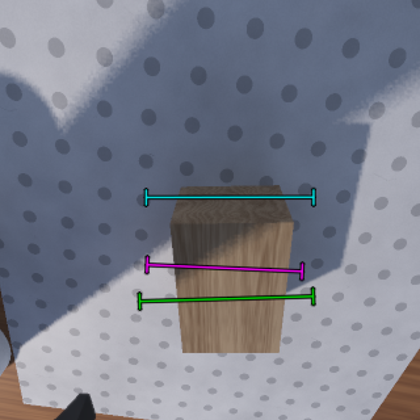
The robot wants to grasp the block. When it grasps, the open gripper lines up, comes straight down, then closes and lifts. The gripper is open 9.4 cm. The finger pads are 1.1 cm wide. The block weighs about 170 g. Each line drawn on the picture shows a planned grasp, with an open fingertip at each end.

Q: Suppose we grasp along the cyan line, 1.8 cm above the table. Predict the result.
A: It's held firmly, and lifts cleanly.
